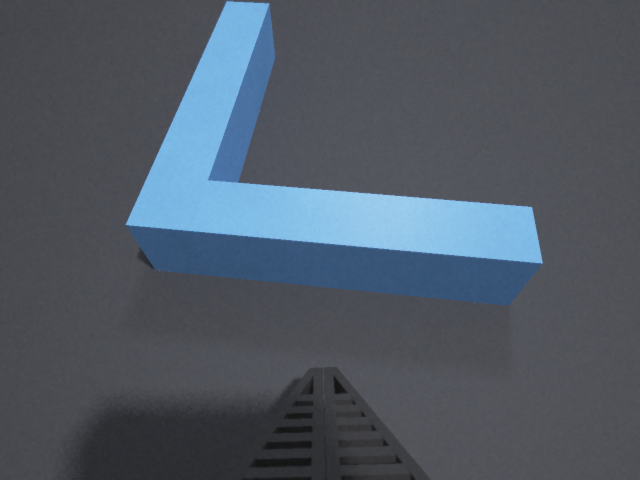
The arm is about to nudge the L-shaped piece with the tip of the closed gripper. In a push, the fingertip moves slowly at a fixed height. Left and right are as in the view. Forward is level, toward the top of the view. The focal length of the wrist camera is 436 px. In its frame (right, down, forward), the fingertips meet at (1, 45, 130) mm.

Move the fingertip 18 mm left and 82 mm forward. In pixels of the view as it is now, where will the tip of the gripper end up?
(279, 182)

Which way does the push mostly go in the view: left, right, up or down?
up

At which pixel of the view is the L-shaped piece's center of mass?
(274, 167)

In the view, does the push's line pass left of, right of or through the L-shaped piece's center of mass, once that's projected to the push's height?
Through it

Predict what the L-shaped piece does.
It slides along with almost no turn.
